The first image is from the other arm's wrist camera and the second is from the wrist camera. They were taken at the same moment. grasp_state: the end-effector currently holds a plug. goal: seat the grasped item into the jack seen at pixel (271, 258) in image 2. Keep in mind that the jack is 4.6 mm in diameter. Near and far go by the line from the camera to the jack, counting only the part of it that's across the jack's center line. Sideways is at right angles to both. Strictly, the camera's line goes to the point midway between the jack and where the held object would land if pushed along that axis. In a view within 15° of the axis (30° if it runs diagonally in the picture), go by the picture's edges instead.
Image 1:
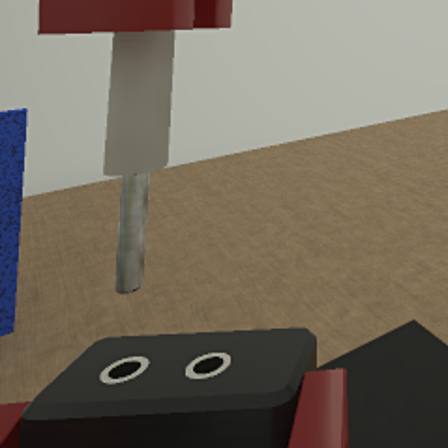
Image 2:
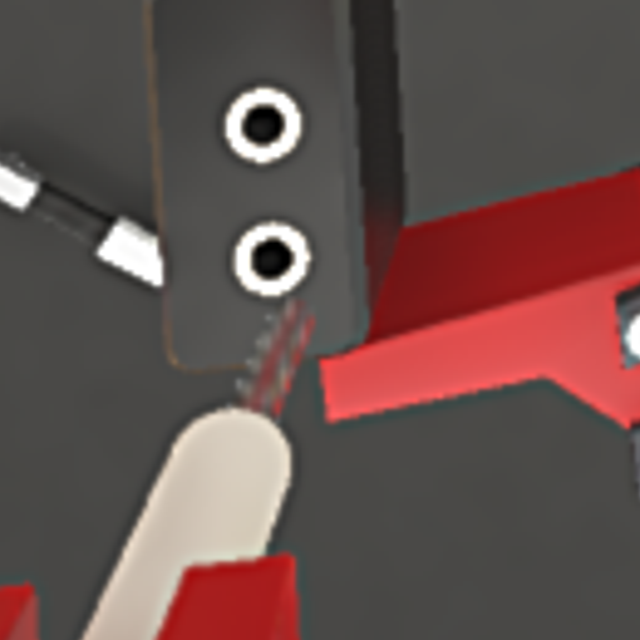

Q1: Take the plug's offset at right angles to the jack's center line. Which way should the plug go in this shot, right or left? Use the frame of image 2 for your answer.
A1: It should go left.
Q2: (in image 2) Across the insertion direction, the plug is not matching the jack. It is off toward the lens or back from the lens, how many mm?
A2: Toward the lens, 5.5 mm.
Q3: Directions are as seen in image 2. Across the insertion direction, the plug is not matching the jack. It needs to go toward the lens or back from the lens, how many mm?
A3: Back from the lens, 5.5 mm.
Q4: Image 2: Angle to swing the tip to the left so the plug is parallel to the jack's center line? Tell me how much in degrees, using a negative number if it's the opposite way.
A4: 0.1
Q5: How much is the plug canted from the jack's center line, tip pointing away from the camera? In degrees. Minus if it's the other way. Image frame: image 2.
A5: 0.0
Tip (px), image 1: [128, 289]
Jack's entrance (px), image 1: [124, 369]
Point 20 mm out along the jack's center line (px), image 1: [133, 237]
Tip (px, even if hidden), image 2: [293, 316]
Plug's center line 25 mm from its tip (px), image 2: [199, 541]
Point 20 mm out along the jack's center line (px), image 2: [205, 402]
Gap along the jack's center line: 14.5 mm
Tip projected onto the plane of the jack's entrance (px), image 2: [332, 221]
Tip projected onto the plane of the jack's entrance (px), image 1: [122, 394]
